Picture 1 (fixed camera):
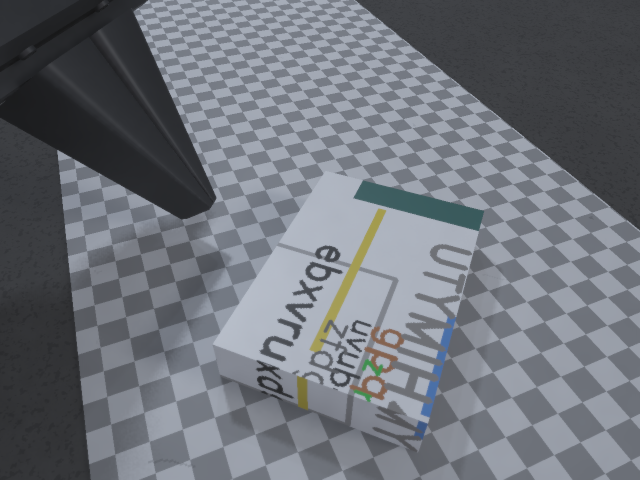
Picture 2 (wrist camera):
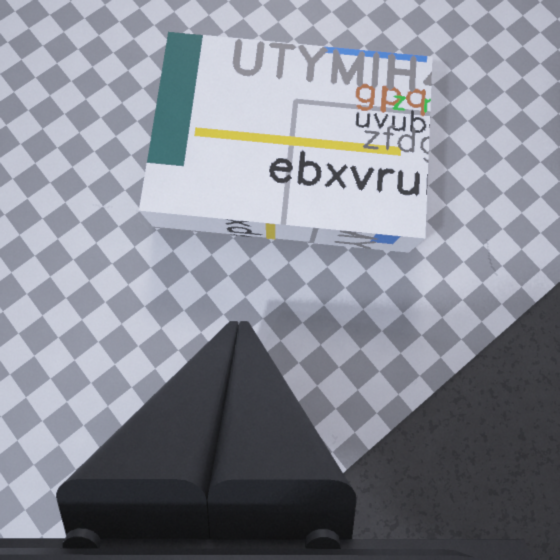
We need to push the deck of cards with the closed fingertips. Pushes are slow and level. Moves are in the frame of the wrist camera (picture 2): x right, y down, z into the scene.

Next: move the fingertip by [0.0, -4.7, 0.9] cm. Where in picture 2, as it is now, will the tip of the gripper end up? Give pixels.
[242, 186]

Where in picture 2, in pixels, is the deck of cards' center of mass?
[290, 143]

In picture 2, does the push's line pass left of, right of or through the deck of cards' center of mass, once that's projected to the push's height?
Left of it

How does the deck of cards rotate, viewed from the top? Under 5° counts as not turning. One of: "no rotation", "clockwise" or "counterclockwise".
clockwise

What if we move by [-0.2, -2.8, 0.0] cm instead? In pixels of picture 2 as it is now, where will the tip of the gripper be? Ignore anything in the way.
[234, 246]

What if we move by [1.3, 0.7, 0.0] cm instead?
[286, 369]

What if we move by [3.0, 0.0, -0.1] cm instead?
[344, 344]

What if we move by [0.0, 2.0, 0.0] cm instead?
[240, 412]

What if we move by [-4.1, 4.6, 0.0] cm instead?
[95, 505]
